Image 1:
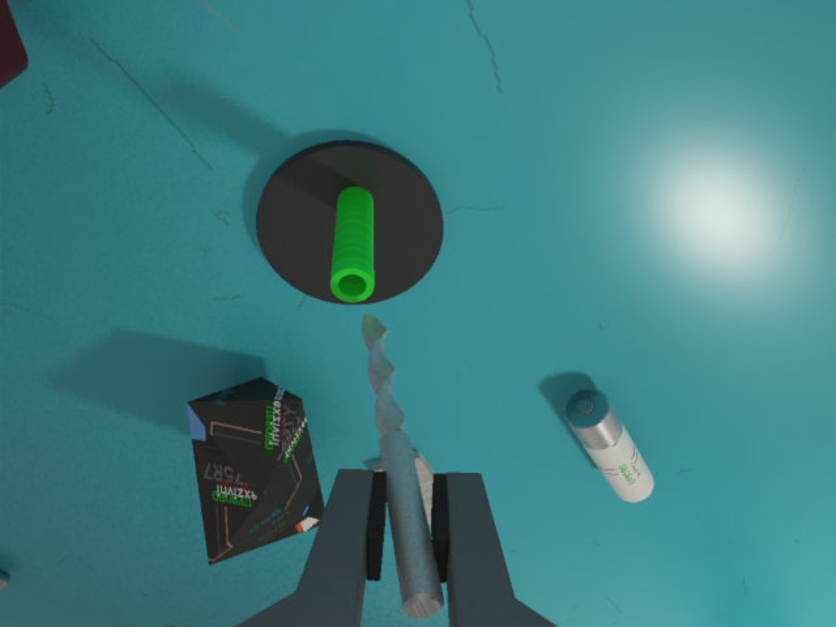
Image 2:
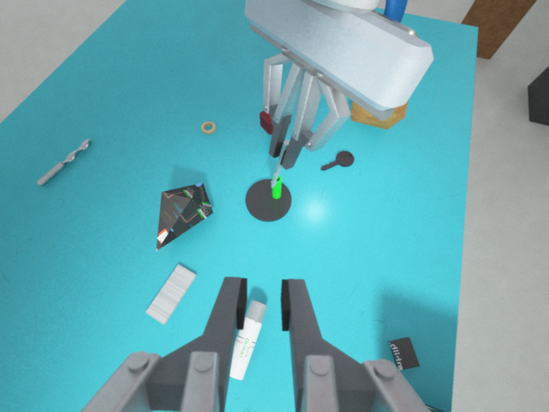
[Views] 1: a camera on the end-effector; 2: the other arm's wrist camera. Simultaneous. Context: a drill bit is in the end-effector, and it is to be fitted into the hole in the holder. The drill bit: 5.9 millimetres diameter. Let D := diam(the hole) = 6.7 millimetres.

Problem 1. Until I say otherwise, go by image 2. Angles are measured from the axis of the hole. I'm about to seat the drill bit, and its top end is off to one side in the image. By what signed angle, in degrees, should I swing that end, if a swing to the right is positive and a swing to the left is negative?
-10°

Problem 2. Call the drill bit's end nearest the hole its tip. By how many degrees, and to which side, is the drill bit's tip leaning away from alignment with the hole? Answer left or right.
10 degrees, left

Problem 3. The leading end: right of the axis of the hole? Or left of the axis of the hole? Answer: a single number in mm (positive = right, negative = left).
-4.8

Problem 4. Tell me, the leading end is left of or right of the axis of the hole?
left

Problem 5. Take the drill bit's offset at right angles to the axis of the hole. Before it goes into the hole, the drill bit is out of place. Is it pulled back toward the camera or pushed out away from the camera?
Pulled back

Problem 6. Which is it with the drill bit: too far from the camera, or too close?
Too close to the camera, 9.7 mm.

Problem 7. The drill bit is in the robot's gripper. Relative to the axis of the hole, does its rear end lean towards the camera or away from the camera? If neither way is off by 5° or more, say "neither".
neither
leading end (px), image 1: [372, 321]
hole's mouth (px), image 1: [352, 285]
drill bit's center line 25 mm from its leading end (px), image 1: [384, 388]
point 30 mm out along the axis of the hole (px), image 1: [348, 381]
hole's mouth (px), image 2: [277, 178]
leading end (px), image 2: [272, 185]
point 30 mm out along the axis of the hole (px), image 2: [277, 162]
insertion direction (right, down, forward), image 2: [0.01, 0.43, 0.90]
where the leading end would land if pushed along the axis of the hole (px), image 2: [272, 186]
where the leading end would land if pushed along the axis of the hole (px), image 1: [372, 316]
